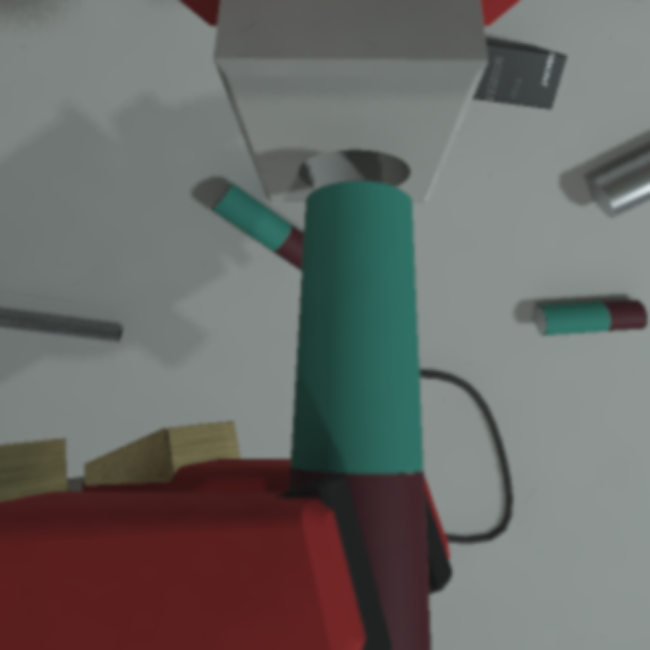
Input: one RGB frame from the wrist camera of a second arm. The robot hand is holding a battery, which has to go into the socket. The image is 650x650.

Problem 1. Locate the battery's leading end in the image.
[358, 201]
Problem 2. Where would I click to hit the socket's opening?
[354, 174]
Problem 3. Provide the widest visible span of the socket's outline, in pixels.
113
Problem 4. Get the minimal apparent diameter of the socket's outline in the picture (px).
45
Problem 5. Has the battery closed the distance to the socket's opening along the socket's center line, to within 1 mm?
No
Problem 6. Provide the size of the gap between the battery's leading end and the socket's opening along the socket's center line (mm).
7
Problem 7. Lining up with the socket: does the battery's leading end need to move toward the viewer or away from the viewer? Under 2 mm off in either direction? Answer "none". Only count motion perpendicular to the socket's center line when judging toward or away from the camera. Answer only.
Away
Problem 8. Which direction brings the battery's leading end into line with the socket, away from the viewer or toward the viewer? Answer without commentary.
Away
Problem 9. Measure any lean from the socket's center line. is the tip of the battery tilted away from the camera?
yes
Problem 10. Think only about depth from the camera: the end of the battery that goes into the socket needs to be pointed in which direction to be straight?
Toward the camera
